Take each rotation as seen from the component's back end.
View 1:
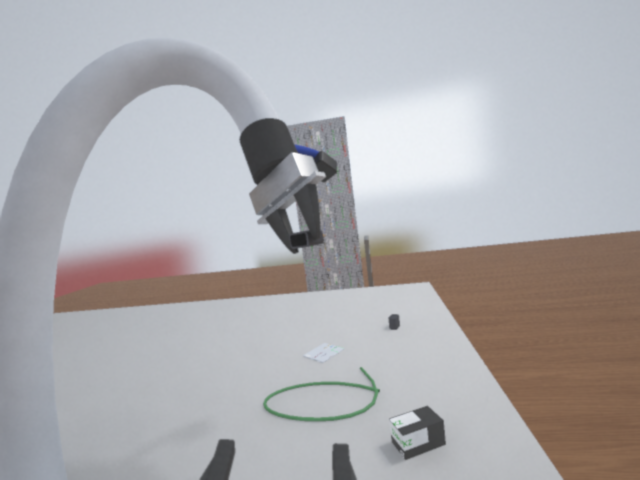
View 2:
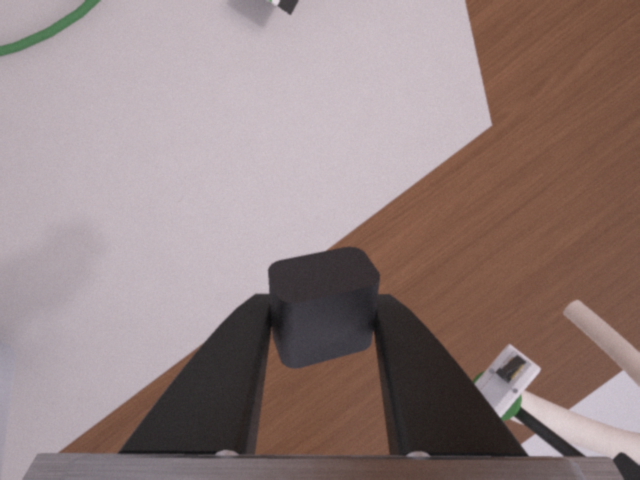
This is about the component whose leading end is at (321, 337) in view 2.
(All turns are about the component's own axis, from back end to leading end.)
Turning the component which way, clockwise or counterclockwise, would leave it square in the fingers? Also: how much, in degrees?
Clockwise, 20°
